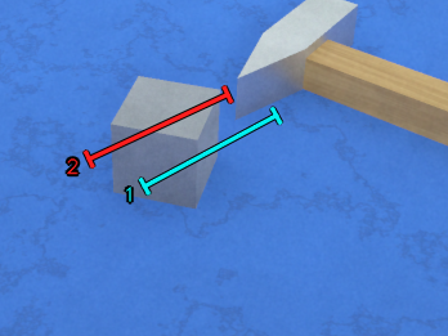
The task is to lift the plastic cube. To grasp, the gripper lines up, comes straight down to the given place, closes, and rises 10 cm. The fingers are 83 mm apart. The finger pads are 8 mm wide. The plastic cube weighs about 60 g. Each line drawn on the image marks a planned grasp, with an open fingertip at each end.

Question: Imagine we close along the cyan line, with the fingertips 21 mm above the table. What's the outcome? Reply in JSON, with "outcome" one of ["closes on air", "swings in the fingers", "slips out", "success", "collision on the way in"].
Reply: {"outcome": "slips out"}
